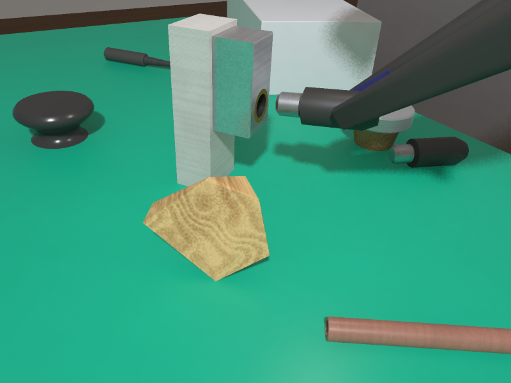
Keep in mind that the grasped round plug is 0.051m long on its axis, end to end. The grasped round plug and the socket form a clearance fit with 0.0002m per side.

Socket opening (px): [261, 105]
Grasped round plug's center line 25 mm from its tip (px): [326, 107]
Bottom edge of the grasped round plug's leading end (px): [276, 111]
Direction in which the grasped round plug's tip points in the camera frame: [-0.95, -0.15, 0.29]
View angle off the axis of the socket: 70°
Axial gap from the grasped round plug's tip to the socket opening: 9 mm
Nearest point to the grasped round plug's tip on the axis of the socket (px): [277, 109]
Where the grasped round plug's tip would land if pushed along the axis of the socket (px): [261, 99]
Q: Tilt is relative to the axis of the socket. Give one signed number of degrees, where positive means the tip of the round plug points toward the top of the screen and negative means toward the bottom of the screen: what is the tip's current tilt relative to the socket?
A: -6
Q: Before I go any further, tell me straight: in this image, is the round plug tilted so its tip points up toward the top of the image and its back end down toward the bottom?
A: No
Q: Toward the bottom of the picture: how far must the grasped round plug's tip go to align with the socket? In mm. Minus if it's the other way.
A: 3
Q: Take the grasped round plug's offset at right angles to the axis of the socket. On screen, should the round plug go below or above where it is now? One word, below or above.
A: below
